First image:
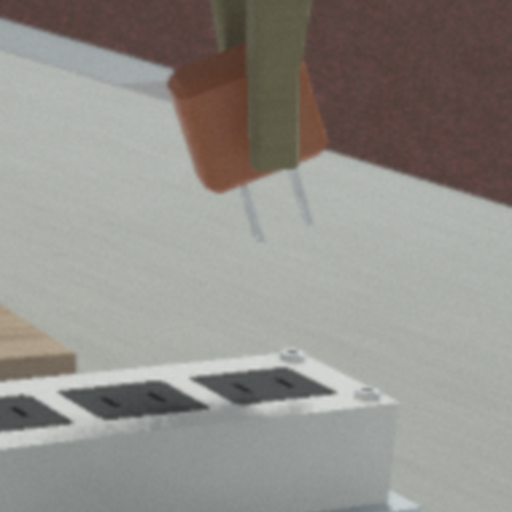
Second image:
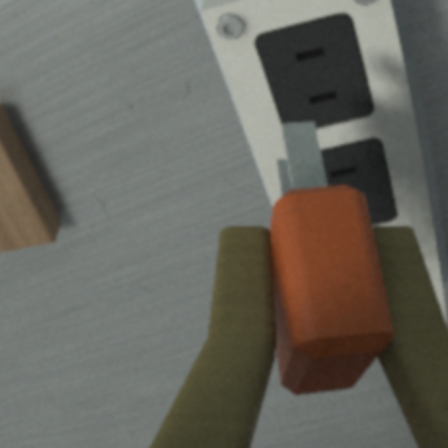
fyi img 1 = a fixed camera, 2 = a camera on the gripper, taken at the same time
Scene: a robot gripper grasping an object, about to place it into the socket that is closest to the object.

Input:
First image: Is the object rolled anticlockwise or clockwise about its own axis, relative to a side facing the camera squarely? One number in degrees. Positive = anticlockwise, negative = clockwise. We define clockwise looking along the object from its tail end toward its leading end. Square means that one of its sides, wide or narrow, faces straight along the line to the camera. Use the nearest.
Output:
9
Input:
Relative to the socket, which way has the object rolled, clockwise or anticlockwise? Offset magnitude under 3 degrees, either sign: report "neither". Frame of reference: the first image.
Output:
clockwise
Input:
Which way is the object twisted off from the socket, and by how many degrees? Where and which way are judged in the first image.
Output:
Clockwise, 18°
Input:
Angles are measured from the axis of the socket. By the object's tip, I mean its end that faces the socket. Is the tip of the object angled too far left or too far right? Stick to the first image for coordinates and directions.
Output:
Too far right
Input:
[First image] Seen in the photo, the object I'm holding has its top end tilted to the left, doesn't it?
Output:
Yes
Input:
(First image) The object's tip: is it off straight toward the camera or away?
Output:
Away, by 15°.
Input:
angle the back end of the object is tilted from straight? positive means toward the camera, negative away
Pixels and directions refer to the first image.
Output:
+15°
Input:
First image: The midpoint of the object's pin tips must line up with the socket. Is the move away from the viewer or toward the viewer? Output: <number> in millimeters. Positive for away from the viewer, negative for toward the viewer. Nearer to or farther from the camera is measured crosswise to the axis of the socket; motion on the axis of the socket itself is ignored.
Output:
-8.4
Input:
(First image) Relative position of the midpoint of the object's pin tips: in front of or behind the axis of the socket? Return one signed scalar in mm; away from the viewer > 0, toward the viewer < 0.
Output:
8.4
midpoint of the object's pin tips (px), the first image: (284, 231)
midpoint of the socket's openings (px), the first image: (263, 385)
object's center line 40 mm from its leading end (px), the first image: (239, 87)
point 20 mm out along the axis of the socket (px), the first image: (270, 306)
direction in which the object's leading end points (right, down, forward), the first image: [0.30, 0.83, 0.46]
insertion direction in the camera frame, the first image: [-0.07, 0.96, 0.28]
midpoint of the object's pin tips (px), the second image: (294, 141)
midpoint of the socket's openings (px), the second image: (316, 76)
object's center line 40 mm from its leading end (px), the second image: (327, 332)
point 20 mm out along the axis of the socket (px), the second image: (323, 117)
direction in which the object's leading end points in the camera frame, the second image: [-0.11, -0.91, 0.40]
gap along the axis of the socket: 36.9 mm
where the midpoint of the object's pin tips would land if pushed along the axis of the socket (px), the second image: (287, 60)
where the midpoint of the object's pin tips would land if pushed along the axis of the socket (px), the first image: (271, 376)
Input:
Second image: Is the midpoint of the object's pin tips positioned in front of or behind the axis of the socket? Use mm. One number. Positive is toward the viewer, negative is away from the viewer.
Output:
5.3
